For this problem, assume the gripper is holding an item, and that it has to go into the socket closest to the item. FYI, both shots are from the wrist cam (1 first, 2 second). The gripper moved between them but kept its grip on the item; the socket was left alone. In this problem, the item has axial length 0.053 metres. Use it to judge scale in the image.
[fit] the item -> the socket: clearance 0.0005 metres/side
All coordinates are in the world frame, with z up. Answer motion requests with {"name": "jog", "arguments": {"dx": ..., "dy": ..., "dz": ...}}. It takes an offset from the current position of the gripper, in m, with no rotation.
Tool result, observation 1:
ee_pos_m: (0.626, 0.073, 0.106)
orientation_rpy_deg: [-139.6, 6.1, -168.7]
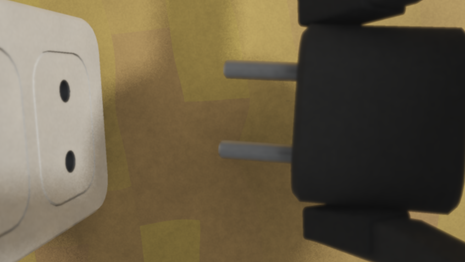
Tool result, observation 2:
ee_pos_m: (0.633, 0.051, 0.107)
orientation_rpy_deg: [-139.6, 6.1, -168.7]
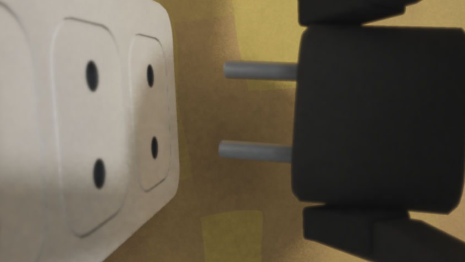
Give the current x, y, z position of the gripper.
(0.633, 0.051, 0.107)
